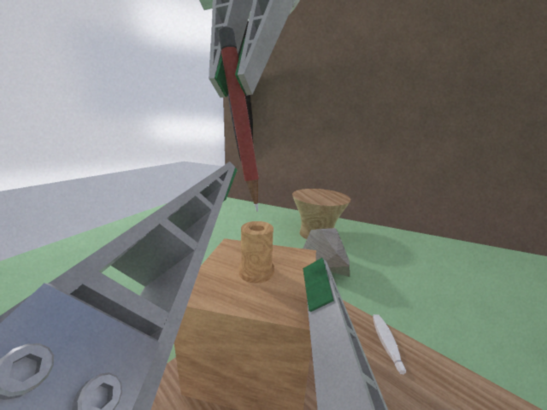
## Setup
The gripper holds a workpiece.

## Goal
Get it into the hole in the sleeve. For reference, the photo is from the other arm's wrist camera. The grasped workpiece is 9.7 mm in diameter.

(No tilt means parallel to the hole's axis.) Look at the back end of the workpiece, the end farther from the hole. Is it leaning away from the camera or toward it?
Away
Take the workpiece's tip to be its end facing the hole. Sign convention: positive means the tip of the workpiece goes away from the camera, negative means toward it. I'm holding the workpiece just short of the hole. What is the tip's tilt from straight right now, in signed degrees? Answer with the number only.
-8
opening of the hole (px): (257, 227)
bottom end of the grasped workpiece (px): (257, 211)
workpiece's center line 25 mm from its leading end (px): (251, 175)
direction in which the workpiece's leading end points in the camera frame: [0.15, 0.97, 0.20]
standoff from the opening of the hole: 11 mm
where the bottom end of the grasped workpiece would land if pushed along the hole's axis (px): (257, 226)
